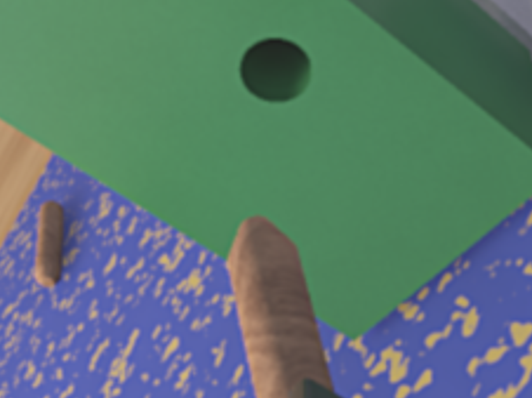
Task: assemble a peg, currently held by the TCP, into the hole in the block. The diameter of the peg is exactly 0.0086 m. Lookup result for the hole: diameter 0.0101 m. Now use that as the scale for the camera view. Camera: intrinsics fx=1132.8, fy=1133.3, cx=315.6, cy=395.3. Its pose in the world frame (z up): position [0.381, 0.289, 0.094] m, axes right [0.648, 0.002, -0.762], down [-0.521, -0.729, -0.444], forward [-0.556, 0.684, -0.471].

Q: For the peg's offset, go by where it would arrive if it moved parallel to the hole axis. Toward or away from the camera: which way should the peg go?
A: Toward the camera

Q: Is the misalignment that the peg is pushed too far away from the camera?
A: Yes

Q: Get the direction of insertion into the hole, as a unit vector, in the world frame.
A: [0.00, 1.00, 0.00]

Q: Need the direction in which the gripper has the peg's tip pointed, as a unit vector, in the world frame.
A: [0.01, 0.96, 0.28]

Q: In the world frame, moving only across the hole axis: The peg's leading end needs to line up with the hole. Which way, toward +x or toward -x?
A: +x

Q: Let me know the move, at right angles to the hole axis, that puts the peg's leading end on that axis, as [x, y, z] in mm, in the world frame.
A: [3.7, 0.0, 0.8]

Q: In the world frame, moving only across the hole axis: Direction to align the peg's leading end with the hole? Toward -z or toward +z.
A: +z

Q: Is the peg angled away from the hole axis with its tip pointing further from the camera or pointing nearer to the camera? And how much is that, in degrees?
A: Nearer, 10°

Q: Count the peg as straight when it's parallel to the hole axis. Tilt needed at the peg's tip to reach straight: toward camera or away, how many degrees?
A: Away, 10°
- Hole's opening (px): [275, 71]
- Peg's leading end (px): [255, 226]
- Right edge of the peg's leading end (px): [270, 224]
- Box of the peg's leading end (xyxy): [240, 215, 270, 236]
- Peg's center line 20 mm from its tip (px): [287, 359]
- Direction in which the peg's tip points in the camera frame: [-0.21, -0.83, 0.52]
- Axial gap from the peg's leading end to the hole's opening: 29.8 mm
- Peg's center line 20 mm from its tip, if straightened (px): [248, 340]
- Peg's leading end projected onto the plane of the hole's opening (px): [263, 92]
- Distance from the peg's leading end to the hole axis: 3.8 mm
